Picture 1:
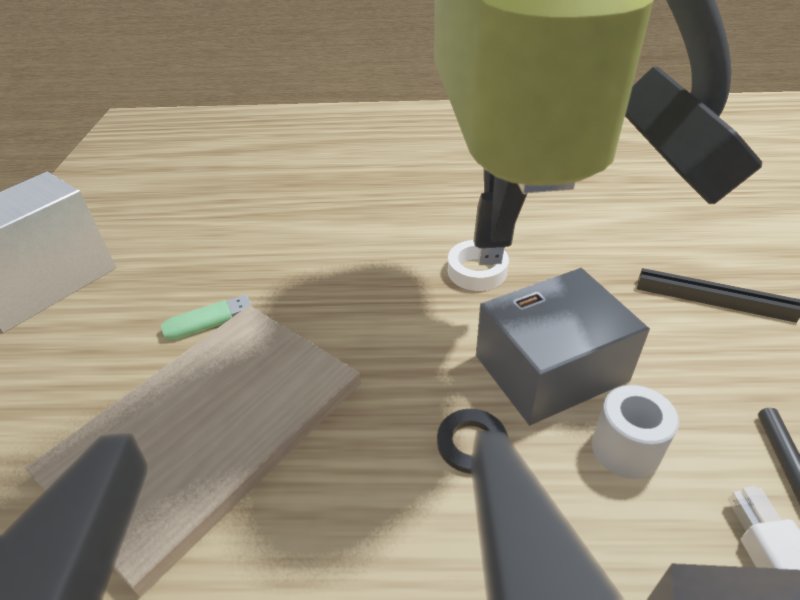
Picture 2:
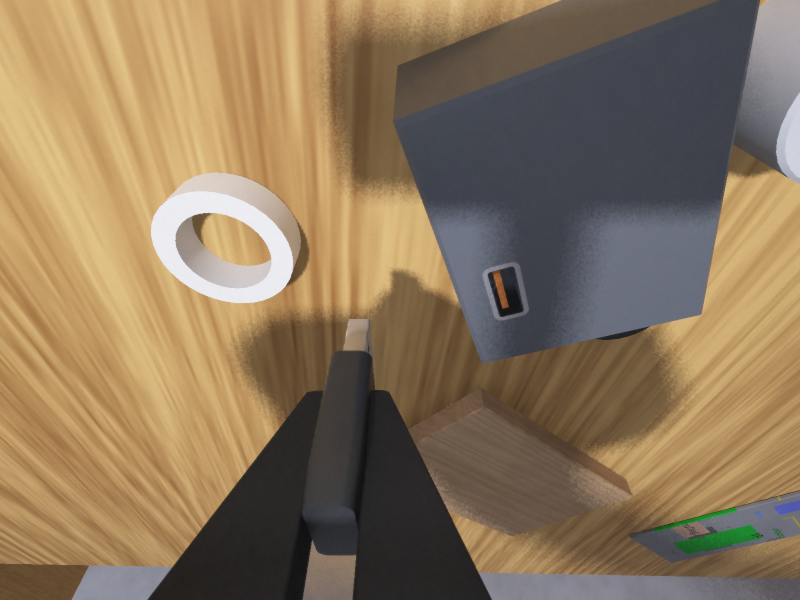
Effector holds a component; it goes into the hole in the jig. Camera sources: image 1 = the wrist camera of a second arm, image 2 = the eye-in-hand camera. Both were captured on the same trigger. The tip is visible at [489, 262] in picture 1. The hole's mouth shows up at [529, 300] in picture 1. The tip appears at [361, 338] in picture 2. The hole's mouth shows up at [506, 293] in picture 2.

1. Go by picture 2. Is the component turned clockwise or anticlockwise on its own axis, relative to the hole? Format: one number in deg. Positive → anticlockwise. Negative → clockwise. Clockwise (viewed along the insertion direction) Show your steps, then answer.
Across its tip, its midline runs from [351, 338] to [371, 338]
Matched to the hole, that would run from [352, 340] to [370, 335]
So it's rolled about 19° clockwise
So: -19
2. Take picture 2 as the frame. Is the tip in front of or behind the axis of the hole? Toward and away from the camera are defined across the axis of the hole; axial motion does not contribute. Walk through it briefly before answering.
Picture 2: tip at [361, 338], hole at [506, 293]
Picture 1: tip at [489, 262], hole at [529, 300]
Let g be the gap along the axis, d the offset away from picture 2's camera, and s the offset to the right in picture 2
s ≈ -31.0 mm
In picture 2 it looks 1.2 mm out along the axis: 0.68 g + 0.71 d + 0.21 s = 1.2
In picture 1 it looks 16.0 mm out along the axis: 0.74 g - 0.29 d - 0.6 s = 16.0
Solving: g = 0.5 mm, d = 10.3 mm
So: behind
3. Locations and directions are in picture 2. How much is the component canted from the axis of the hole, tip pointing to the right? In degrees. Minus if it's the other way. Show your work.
Tip at [361, 338]
30 mm back along its center line: [343, 469]
If it were straight, that would be at [345, 473]
The difference has a component of 0.9 px to the left
At about 6.11 px/mm, that's 0.9 / 6.11 = 0.1 mm
Its tail end leans asin(0.1 / 30) = 0° that way
So: 0
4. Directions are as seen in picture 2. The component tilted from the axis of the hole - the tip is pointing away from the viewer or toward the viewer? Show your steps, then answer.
If it were straight, the component would be seen about 48° from end-on
It's seen about 45° from end-on
Its tail end leans 48 - 45 = 3° toward the viewer, so its tip points away from the viewer
So: away
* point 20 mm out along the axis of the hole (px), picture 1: [534, 268]
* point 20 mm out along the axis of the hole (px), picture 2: [529, 372]
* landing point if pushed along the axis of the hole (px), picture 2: [361, 337]
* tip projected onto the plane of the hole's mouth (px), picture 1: [489, 263]
